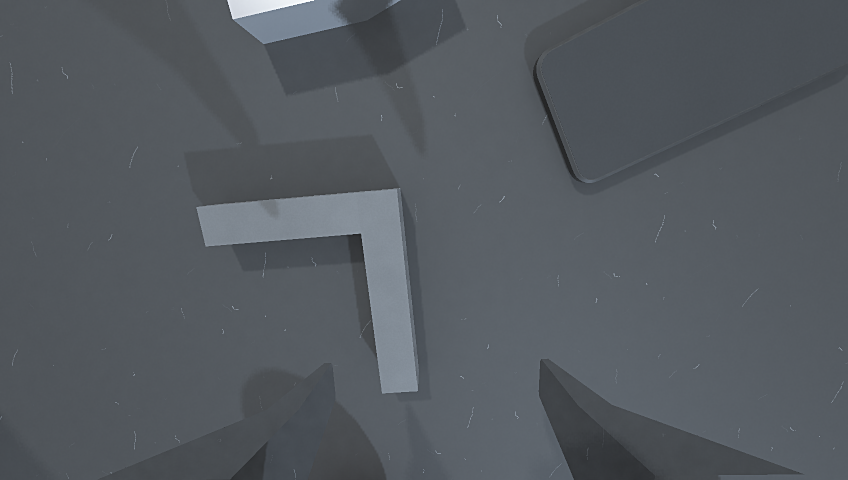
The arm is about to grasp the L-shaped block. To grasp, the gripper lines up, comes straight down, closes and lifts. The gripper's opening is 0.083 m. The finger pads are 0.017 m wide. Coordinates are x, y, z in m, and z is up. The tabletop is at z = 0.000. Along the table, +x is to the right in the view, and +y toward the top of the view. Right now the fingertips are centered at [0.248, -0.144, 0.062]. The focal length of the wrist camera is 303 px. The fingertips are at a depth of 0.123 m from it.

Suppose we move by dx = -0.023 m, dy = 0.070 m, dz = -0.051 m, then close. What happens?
A finger hits the L-shaped block on the way in.

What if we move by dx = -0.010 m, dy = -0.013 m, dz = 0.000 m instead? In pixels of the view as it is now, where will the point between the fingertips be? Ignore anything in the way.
[411, 406]

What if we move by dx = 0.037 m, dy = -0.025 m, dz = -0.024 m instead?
[509, 393]

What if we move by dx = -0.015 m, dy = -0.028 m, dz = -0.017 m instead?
[403, 407]

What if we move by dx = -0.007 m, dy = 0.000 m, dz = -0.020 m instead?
[421, 350]

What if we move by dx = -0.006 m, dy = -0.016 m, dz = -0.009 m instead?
[422, 398]

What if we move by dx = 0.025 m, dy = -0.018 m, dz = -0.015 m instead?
[489, 391]

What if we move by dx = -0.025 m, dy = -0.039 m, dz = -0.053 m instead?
[392, 378]

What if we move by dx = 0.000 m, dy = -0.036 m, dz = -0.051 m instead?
[433, 376]
